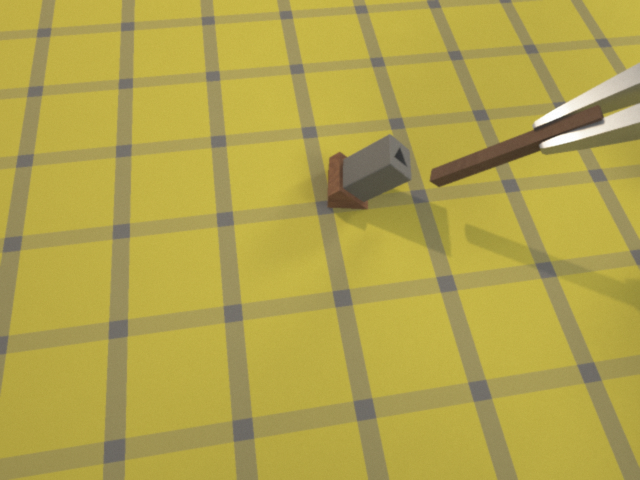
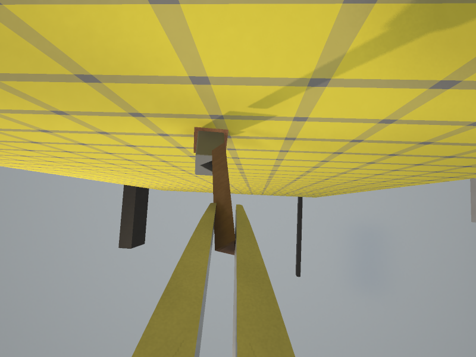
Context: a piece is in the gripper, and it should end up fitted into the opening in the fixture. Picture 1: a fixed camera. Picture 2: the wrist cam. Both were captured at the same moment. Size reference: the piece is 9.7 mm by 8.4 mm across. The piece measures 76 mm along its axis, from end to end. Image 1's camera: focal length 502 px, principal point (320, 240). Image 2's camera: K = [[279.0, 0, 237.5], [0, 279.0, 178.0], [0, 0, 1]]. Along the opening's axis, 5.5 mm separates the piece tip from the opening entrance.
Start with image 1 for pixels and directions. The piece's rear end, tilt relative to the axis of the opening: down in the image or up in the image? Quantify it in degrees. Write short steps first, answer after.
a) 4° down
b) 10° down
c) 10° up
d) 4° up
Tip at (432, 179)
50 mm back along its center line: (537, 140)
If it were straight, that would be at (533, 134)
The difference has a component of 7.7 px down in the image
At about 2.33 px/mm, that's 7.7 / 2.33 = 3.3 mm
Its rear end leans asin(3.3 / 50) = 4° that way, so its tip points up in the image
Answer: a
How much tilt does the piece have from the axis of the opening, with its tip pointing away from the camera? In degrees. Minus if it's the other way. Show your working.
If it were straight, the piece would be seen about 67° from end-on
It's seen about 69° from end-on
Its rear end leans 69 - 67 = 2° away from the camera, so its tip points toward the camera
Answer: -2
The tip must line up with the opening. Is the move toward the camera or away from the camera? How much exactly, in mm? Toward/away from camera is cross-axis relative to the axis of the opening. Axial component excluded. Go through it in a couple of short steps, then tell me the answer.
Image 1: tip at (432, 179), opening at (400, 156)
Image 2: tip at (221, 149), opening at (209, 166)
Let g be the gap along the axis, d the offset away from image 1's camera, and s the offset downward in image 1
s ≈ 16.4 mm
In image 1 it looks 8.8 mm out along the axis: 0.9 g + 0.43 d - 0.02 s = 8.8
In image 2 it looks -10.6 mm out along the axis: 0.62 g - 0.6 d - 0.5 s = -10.6
Solving: g = 5.5 mm, d = 9.7 mm
Answer: Toward, 9.7 mm
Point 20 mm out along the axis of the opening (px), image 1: (437, 138)
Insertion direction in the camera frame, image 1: [-0.73, 0.32, 0.61]
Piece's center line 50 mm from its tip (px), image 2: (225, 204)
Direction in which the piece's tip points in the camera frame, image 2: [-0.09, -0.60, 0.79]
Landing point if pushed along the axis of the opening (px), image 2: (221, 143)
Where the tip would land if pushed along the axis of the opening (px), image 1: (422, 183)
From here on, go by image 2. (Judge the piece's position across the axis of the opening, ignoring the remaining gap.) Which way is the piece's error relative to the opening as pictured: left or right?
Right
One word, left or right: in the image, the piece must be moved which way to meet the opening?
left
